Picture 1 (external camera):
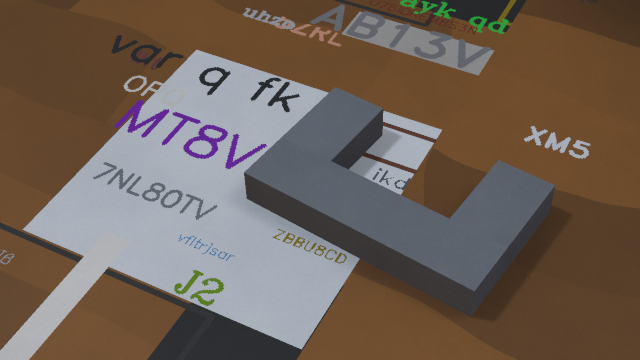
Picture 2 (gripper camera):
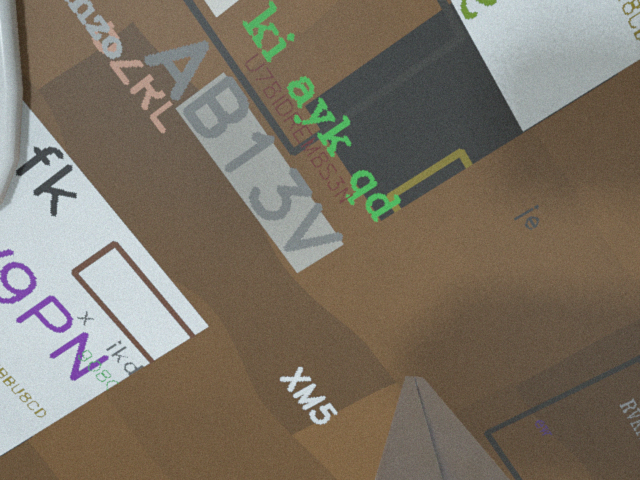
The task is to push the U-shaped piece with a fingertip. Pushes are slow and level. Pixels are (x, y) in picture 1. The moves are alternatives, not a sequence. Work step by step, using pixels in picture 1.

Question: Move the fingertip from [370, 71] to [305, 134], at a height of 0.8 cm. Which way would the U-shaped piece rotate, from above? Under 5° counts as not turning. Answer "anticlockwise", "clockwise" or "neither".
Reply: Center of mass: [389, 201]
Looking along the push, its line passes 4.0 cm right of the center of mass.
Pushing on the right turns it counterclockwise.
Answer: anticlockwise

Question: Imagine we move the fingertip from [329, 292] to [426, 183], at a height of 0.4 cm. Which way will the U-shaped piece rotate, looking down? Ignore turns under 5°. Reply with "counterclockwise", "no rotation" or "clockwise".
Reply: Center of mass: [389, 201]
Looking along the push, its line passes 0.5 cm right of the center of mass.
Pushing on the right turns it counterclockwise.
Answer: counterclockwise

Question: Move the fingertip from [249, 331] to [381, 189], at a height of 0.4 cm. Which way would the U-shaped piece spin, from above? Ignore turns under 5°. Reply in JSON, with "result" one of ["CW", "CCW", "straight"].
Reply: Center of mass: [389, 201]
Looking along the push, its line passes 0.6 cm left of the center of mass.
Pushing on the left turns it clockwise.
Answer: {"result": "CW"}

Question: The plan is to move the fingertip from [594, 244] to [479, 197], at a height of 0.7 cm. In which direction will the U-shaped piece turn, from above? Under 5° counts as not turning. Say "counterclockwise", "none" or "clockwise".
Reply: Center of mass: [389, 201]
Looking along the push, its line passes 1.6 cm right of the center of mass.
Pushing on the right turns it counterclockwise.
Answer: counterclockwise

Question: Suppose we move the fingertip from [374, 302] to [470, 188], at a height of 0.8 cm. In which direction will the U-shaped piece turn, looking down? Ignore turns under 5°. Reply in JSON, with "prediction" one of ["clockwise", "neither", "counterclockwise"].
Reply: Center of mass: [389, 201]
Looking along the push, its line passes 2.0 cm right of the center of mass.
Pushing on the right turns it counterclockwise.
Answer: {"prediction": "counterclockwise"}

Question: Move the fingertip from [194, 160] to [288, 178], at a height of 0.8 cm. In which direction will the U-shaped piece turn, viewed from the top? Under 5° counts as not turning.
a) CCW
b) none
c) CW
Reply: Center of mass: [389, 201]
The line of the push goes through the center of mass.
That leaves almost no lever to turn it.
Answer: b

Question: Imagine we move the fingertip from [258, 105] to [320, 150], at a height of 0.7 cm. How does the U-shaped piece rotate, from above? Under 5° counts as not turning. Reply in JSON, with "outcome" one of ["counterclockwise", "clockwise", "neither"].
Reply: Center of mass: [389, 201]
The line of the push goes through the center of mass.
That leaves almost no lever to turn it.
Answer: {"outcome": "neither"}

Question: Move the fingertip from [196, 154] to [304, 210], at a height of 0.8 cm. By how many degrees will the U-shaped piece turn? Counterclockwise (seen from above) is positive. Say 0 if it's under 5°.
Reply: Center of mass: [389, 201]
Looking along the push, its line passes 2.0 cm right of the center of mass.
Pushing on the right turns it counterclockwise.
Answer: 12
